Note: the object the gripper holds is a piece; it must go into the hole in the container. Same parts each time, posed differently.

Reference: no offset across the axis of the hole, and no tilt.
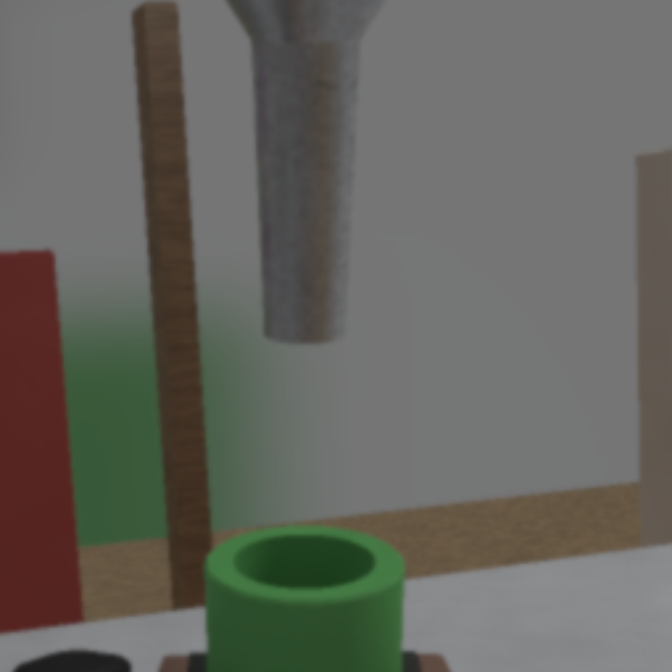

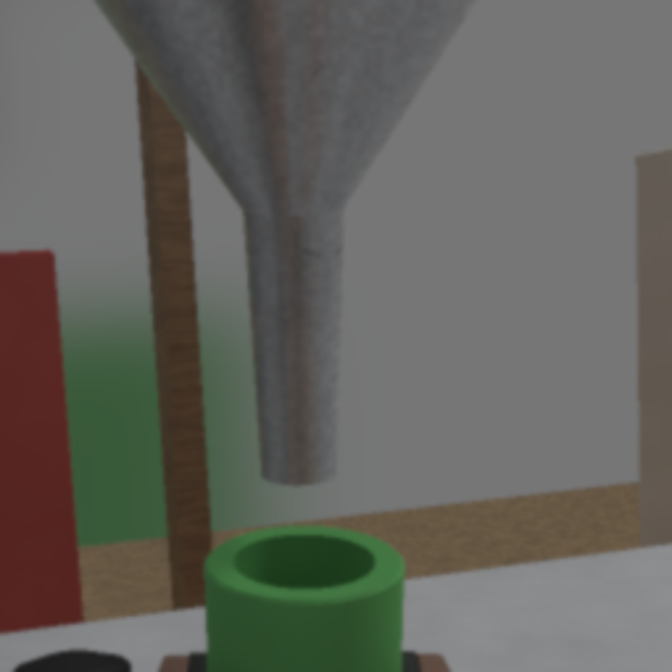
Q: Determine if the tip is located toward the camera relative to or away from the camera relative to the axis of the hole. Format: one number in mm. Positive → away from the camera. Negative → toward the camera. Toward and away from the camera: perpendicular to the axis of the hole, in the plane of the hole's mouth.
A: +5.2
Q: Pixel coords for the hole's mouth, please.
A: [304, 560]

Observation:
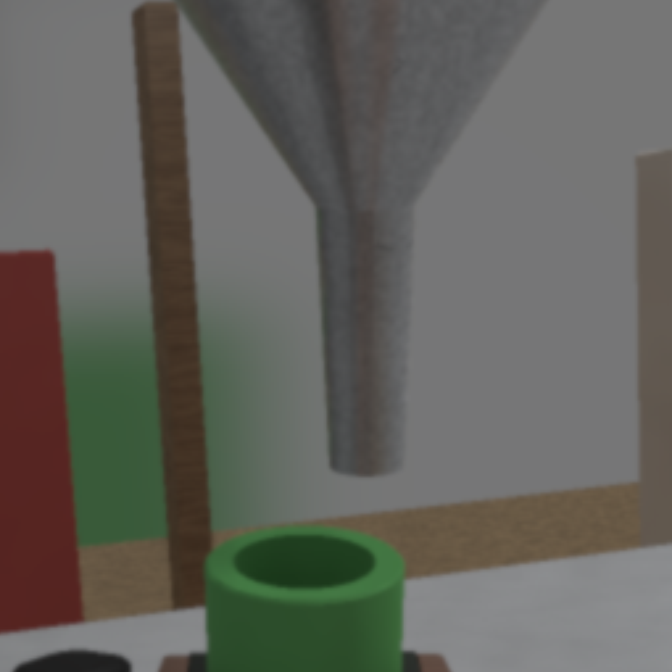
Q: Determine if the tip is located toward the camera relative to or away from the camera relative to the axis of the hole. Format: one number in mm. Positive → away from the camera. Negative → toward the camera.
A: +8.9
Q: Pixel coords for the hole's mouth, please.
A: [304, 560]

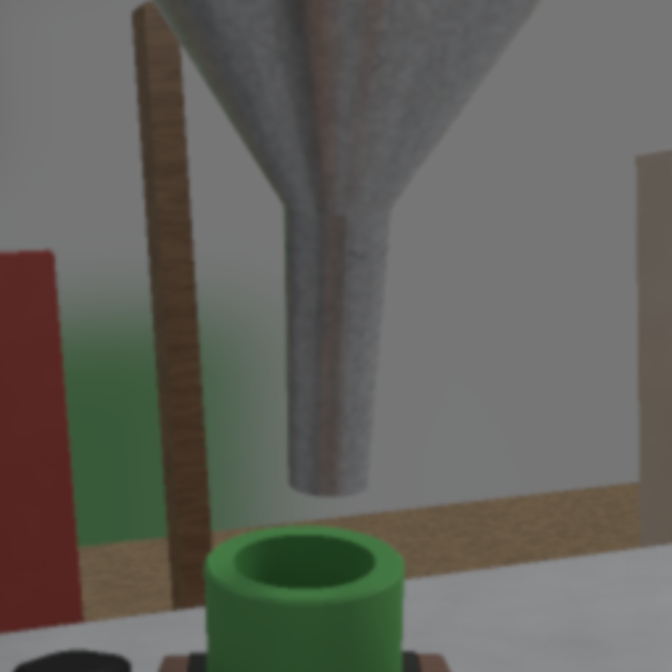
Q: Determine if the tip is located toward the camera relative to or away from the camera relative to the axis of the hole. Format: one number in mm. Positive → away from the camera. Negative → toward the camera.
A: -3.3
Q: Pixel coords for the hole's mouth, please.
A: [304, 560]

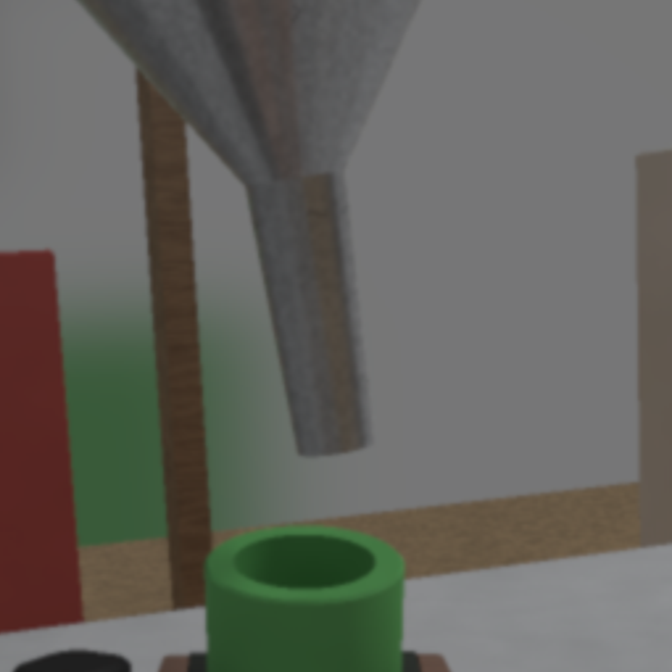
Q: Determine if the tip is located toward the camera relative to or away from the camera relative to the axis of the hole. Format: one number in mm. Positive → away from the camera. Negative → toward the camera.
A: +3.9
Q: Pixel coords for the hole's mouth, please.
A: [304, 560]

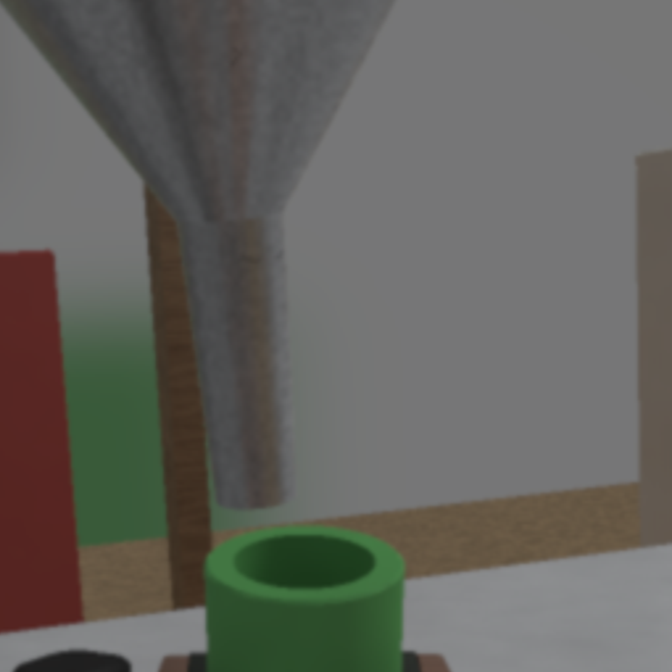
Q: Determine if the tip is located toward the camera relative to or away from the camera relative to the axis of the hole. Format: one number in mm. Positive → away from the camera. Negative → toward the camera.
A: -5.9
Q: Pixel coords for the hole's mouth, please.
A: [304, 560]

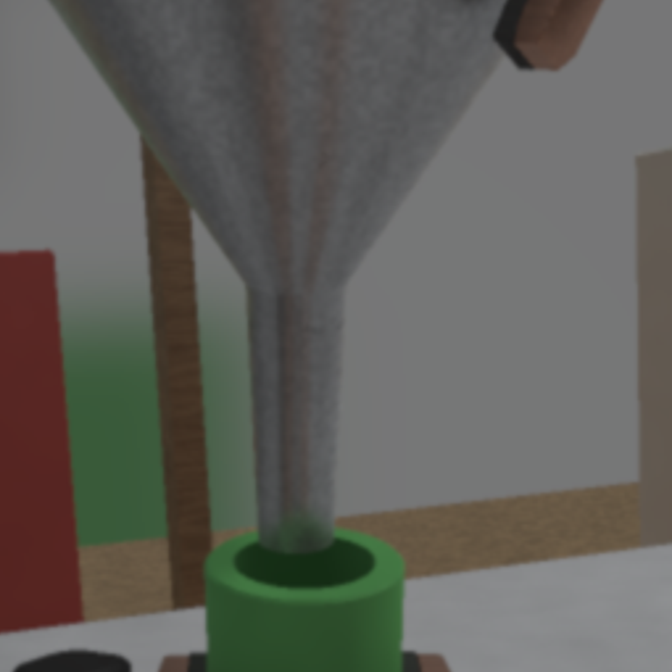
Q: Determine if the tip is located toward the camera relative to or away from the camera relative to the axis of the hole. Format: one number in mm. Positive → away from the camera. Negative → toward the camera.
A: +4.2
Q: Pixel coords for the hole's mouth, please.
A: [304, 560]

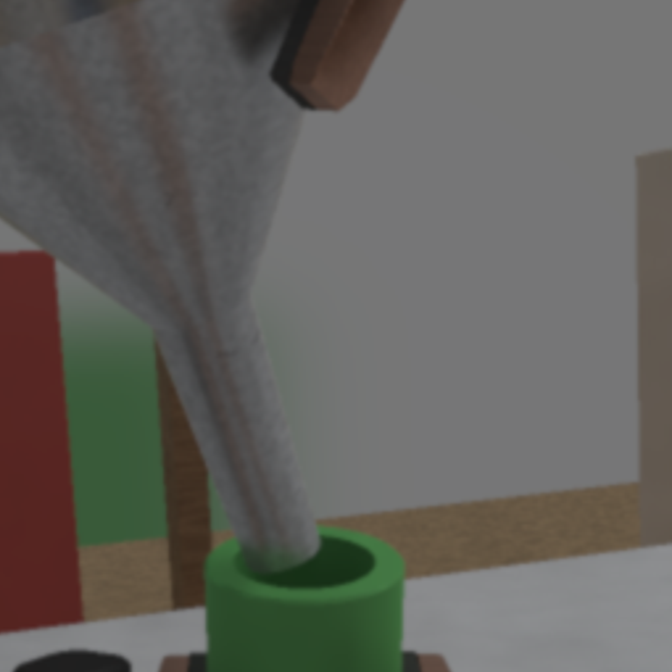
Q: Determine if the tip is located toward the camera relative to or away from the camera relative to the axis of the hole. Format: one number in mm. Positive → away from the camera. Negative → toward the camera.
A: -1.1
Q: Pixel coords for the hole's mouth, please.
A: [304, 560]
